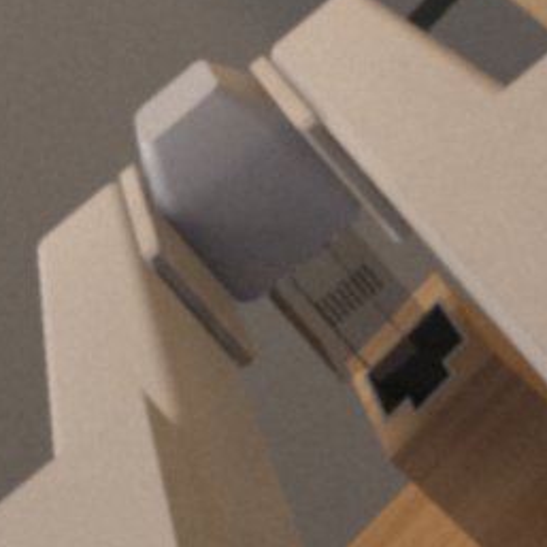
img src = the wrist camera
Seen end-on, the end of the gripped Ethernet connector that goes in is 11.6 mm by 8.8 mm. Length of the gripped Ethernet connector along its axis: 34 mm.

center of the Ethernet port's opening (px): [413, 358]
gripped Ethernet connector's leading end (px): [374, 330]
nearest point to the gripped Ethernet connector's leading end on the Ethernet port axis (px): [364, 312]
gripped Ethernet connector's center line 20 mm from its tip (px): [256, 195]

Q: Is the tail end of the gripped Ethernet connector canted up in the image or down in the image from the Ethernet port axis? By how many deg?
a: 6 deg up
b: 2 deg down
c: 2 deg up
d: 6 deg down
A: a
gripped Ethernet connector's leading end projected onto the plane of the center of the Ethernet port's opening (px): [425, 378]
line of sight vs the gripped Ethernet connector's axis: 50 deg

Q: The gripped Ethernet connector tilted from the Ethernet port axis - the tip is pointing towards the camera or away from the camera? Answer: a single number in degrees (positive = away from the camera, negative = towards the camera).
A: 10

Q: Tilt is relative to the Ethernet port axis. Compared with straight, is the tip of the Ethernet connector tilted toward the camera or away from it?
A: The tip is tilted 10° away from the camera.

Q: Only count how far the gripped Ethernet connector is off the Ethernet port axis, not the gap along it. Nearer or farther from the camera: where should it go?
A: farther

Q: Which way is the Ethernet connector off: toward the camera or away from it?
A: Toward the camera, 3.3 mm.

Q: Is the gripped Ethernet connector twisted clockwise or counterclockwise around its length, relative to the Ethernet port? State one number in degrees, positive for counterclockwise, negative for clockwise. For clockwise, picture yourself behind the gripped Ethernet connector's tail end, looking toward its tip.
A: 2
